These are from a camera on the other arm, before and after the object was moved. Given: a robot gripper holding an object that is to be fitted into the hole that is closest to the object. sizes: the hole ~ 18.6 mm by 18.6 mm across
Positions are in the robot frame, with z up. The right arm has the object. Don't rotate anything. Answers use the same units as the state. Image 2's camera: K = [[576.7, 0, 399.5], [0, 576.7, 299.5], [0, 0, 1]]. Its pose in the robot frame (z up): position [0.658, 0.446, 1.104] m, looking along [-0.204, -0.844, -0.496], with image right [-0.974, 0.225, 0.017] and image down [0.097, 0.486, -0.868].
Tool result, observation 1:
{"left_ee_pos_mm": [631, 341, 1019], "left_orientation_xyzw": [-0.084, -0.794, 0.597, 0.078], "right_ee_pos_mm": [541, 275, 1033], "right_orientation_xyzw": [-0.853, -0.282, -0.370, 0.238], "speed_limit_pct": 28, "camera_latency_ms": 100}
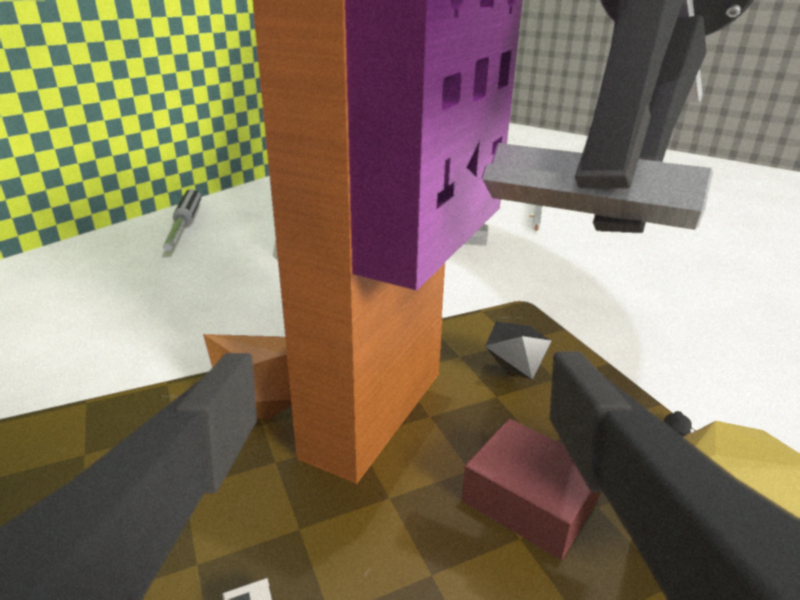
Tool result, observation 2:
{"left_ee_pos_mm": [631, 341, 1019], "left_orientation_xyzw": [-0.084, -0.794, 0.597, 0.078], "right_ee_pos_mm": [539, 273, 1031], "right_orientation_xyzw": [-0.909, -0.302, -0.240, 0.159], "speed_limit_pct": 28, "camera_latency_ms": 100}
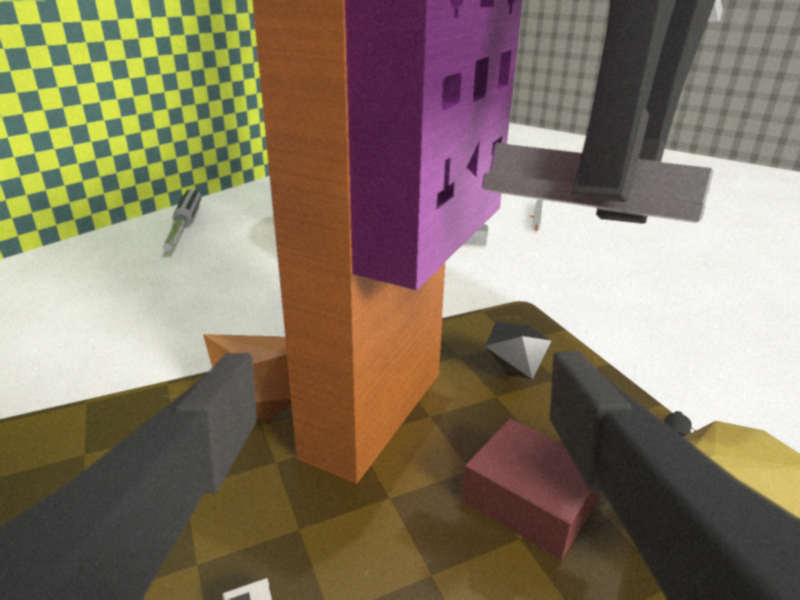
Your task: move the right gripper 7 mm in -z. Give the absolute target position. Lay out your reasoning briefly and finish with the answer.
Now at [539, 273, 1031]
Move by [0, 0, -7]
x: 539 + 0 = 539
y: 273 + 0 = 273
z: 1031 - 7 = 1024
Final answer: [539, 273, 1024]
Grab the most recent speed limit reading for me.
28%
